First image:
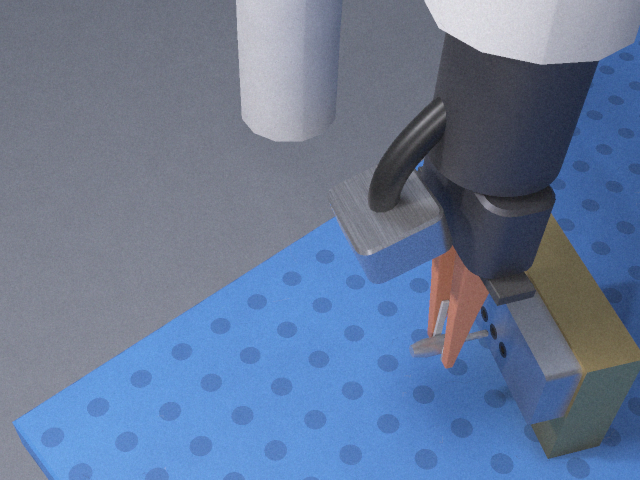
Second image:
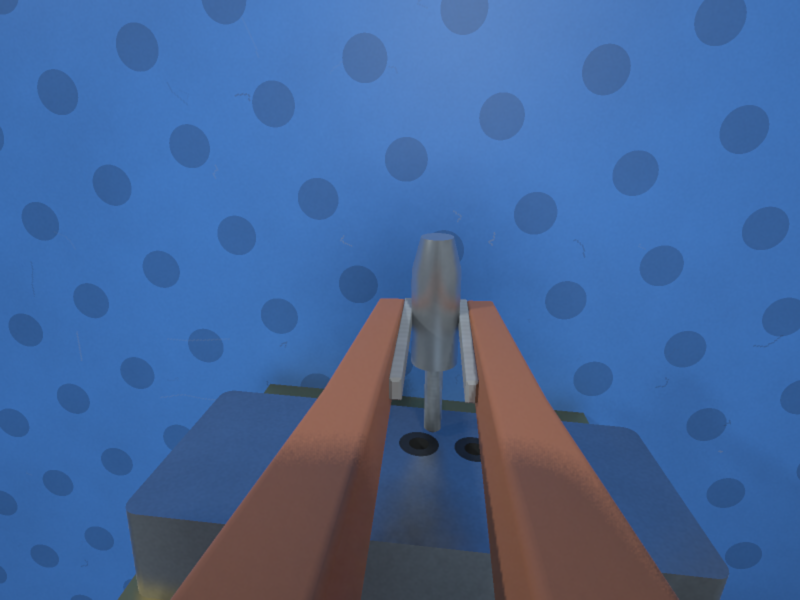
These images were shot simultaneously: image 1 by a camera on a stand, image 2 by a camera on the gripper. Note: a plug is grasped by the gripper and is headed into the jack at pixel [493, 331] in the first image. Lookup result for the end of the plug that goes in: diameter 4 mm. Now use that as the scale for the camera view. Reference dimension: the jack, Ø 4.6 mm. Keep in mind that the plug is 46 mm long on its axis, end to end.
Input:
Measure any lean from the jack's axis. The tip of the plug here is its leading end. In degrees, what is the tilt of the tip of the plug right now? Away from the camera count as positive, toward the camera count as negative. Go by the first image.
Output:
+3°

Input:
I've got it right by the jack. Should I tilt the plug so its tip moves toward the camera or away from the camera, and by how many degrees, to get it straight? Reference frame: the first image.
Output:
Tip toward the camera, 3°

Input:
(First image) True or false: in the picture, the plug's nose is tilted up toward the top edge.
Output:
True

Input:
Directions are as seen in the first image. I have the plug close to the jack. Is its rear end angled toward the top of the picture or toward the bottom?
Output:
Bottom

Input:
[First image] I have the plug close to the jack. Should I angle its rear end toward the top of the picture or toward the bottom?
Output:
Top

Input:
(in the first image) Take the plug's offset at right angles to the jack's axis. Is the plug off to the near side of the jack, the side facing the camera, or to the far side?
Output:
far
